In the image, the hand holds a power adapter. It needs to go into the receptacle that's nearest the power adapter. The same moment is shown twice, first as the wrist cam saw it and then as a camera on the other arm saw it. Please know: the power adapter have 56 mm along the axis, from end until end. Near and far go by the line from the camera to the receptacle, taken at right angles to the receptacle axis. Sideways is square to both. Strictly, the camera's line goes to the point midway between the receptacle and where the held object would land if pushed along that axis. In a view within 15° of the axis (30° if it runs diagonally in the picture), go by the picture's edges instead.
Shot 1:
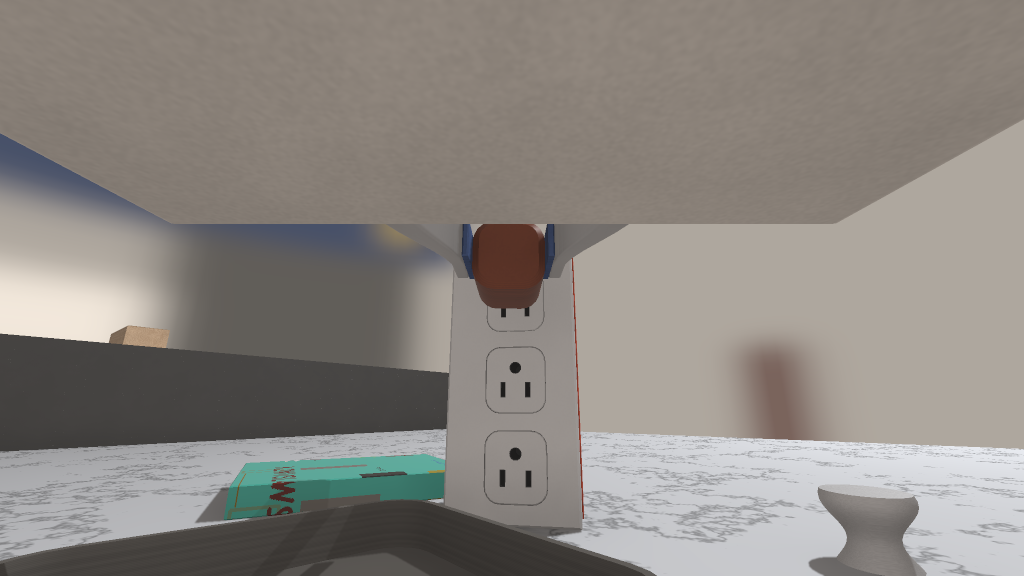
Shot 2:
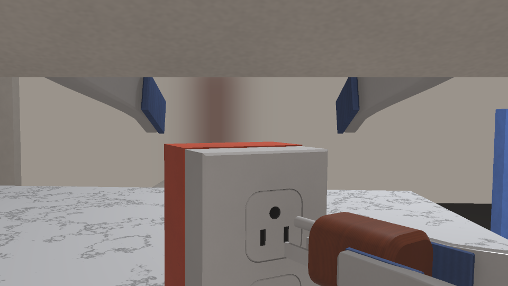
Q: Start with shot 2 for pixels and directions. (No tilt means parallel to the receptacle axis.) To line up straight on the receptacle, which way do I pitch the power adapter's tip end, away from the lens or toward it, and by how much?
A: Away from the lens, 9°

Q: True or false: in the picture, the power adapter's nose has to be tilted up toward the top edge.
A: True

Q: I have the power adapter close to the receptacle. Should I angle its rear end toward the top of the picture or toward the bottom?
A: Bottom
